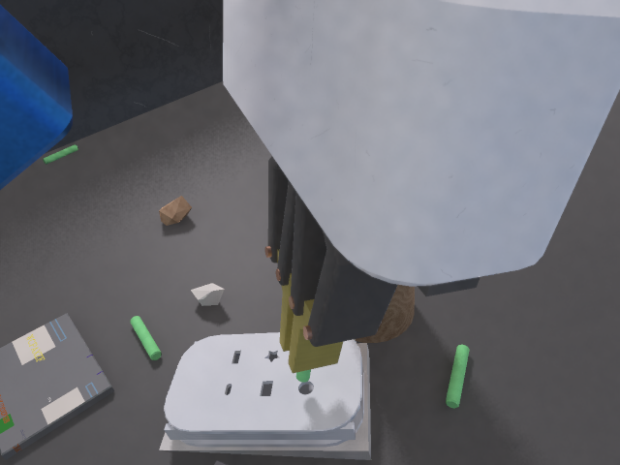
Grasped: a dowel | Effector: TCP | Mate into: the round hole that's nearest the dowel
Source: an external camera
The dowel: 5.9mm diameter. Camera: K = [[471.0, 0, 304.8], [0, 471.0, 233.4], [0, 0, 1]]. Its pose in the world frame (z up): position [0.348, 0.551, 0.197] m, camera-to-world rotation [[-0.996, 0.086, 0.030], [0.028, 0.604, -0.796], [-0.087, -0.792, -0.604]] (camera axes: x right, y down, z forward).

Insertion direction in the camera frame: [0.17, 0.79, 0.59]
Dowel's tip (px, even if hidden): [302, 377]
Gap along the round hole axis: 7 mm
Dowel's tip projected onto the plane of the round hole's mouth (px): [305, 387]
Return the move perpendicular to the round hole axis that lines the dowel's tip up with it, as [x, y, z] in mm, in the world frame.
[-0.2, 0.0, 0.0]
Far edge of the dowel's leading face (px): [301, 373]
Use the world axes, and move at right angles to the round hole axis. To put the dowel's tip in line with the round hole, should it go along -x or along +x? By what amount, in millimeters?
0 mm
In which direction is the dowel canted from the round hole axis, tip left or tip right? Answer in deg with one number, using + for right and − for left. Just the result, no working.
-15.7
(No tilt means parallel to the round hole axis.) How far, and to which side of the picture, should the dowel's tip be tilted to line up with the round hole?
15.7° to the right
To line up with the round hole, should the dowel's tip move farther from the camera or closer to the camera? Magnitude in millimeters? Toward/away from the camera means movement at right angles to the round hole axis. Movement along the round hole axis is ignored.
0 mm
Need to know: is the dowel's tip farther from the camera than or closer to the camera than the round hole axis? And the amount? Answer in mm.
0 mm
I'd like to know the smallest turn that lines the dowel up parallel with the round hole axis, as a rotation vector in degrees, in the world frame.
[-3, 15, 0]
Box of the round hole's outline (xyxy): [298, 380, 313, 394]
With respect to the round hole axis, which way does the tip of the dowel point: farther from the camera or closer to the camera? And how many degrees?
Can't tell exactly from this view: somewhere between 4.0° closer and 24.0° farther. I'd look again from closer, or from another side.
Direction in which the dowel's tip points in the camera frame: [-0.10, 0.83, 0.54]
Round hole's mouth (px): [306, 387]
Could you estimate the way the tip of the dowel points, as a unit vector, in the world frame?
[0.19, 0.07, -0.98]
